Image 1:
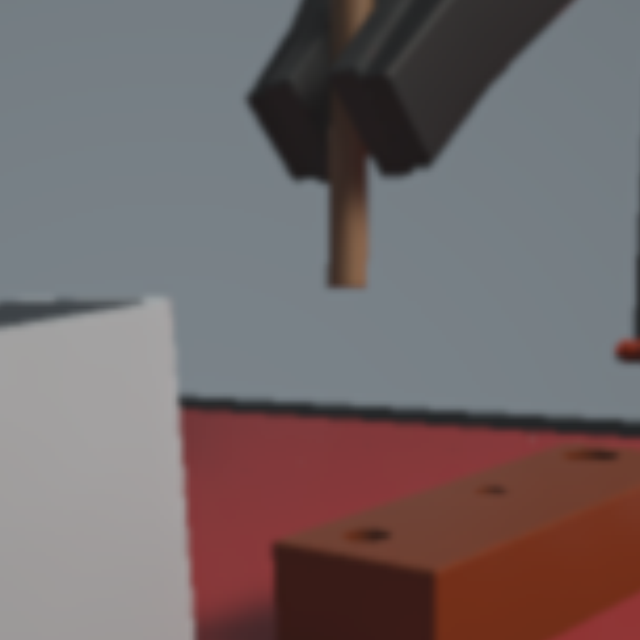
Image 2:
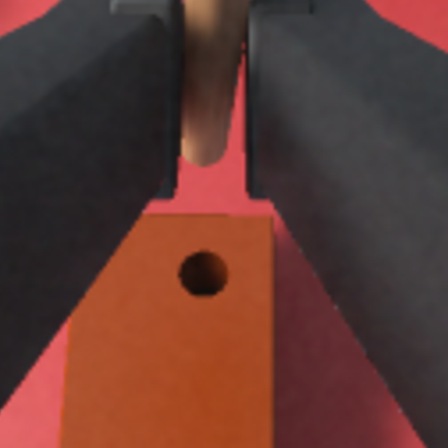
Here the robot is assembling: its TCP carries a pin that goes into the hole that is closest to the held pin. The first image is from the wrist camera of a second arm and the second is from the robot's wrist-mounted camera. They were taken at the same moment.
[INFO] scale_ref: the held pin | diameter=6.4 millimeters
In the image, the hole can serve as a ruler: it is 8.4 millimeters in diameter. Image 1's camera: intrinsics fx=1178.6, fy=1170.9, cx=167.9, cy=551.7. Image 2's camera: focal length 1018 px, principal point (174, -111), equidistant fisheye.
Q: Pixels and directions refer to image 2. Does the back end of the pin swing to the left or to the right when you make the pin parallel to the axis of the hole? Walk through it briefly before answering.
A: Tip at (203, 143)
30 mm back along its center line: (212, 48)
If it were straight, that would be at (200, 15)
The difference has a component of 11.2 px to the right
At about 9.47 px/mm, that's 11.2 / 9.47 = 1.2 mm
Its back end leans asin(1.2 / 30) = 2° that way, so its tip points to the left
Final answer: Left
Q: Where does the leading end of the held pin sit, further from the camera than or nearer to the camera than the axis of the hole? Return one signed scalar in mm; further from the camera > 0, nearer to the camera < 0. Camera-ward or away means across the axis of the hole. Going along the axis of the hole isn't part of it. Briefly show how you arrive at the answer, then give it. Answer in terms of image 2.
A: Image 2: tip at (203, 143), hole at (203, 274)
Image 1: tip at (346, 287), hole at (366, 535)
Let g be the gap along the axis, d the offset away from image 2's camera, and s the offset to the right in image 2
s ≈ 0.4 mm
In image 2 it looks 17.2 mm out along the axis: 0.34 g + 0.94 d = 17.2
In image 1 it looks 40.3 mm out along the axis: 0.97 g - 0.21 d + 0.15 s = 40.3
Solving: g = 42.1 mm, d = 3.1 mm
Final answer: 3.1
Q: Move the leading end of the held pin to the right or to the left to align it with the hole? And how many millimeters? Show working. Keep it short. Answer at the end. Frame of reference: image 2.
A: Tip at (203, 143), hole at (203, 274)
Gap along the axis ≈ 42.3 mm
Pushed straight in, it lands at (205, 257)
Its miss has a component of 2.2 px to the right
Scale that way ≈ 6.03 px/mm
Offset = 2.2 / 6.03 = 0.4 mm
Final answer: Left, 0.4 mm
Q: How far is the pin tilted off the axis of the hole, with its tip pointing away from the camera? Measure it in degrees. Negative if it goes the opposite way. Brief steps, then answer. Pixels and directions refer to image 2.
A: If it were straight, the pin would be seen about 27° from end-on
It's seen about 19° from end-on
Its back end leans 27 - 19 = 8° nearer to the camera, so its tip points further from the camera
Final answer: 8
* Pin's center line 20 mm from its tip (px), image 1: (349, 159)
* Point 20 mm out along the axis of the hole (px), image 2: (202, 229)
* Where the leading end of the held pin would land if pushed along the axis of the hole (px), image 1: (354, 539)
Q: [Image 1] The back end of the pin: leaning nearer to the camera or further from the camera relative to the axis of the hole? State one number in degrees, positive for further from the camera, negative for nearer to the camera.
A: 8
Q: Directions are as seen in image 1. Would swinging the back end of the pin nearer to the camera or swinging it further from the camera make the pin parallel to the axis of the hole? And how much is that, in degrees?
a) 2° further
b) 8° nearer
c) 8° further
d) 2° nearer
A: b
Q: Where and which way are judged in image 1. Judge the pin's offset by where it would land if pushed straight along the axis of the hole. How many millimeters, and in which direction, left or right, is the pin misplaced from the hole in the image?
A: 2.1 mm, left
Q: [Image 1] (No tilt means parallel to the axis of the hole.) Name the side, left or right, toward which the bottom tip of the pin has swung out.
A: left
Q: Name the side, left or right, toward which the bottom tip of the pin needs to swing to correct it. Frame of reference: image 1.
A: right
